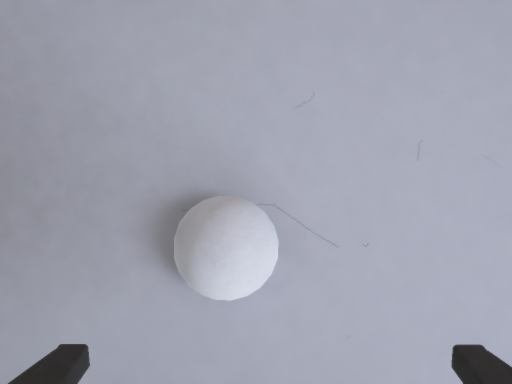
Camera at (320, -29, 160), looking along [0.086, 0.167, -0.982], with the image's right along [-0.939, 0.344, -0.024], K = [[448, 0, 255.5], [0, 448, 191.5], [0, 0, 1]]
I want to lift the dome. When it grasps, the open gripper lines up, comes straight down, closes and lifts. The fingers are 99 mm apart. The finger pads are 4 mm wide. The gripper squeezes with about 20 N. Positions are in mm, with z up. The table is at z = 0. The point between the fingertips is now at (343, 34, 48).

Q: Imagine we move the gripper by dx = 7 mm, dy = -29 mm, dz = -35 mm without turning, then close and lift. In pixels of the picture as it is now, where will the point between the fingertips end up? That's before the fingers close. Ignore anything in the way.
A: (219, 231)

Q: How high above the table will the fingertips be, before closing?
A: 13 mm

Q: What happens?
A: It slips out of the fingers as they lift.

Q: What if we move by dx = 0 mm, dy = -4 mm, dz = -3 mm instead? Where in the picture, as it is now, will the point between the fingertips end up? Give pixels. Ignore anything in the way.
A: (263, 337)

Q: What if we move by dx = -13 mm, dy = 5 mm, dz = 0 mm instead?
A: (318, 357)

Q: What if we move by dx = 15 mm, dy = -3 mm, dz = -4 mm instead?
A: (216, 355)

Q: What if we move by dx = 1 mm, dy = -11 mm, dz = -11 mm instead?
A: (251, 303)

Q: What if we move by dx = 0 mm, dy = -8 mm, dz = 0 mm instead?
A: (259, 332)

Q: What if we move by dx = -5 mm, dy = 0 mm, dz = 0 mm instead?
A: (285, 350)
